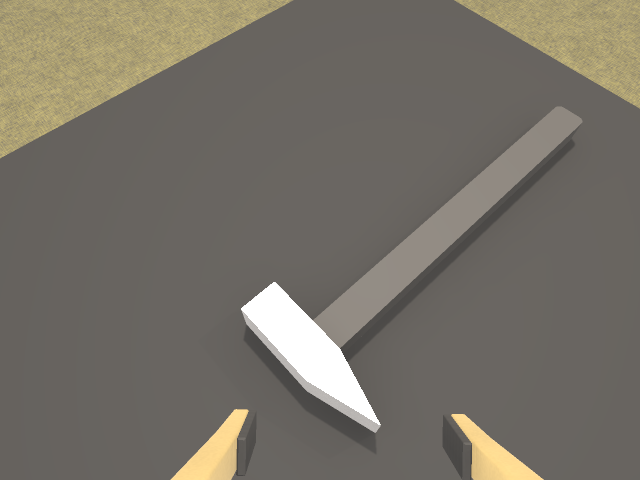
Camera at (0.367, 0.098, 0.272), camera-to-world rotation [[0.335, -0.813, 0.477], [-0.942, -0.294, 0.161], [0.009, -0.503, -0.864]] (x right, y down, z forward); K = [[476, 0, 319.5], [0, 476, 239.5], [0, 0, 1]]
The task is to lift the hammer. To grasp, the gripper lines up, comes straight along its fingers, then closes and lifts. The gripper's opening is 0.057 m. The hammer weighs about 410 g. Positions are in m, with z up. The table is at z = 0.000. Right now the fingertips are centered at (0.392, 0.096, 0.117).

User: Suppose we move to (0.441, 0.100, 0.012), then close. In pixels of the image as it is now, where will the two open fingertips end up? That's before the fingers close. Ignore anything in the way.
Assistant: (305, 366) and (409, 368)

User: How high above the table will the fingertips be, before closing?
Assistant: 0.012 m

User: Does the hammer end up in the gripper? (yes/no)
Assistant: no

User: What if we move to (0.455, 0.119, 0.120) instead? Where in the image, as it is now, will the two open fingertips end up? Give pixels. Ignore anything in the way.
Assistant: (264, 234) and (417, 238)

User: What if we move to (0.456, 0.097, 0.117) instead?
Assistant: (321, 253) and (475, 256)

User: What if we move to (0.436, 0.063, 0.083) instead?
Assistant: (385, 361) and (526, 364)

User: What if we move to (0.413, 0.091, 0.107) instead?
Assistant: (295, 377) and (461, 381)
